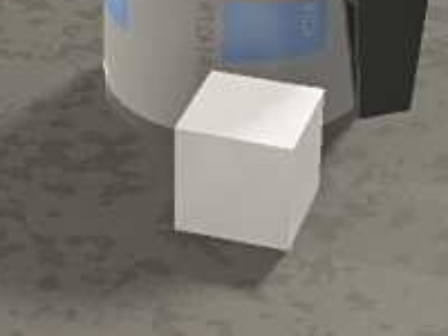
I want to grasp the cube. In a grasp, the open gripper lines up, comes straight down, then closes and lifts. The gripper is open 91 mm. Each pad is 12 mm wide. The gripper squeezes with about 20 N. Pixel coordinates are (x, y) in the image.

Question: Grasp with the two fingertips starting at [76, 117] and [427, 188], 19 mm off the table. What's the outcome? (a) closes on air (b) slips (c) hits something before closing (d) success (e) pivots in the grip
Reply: d
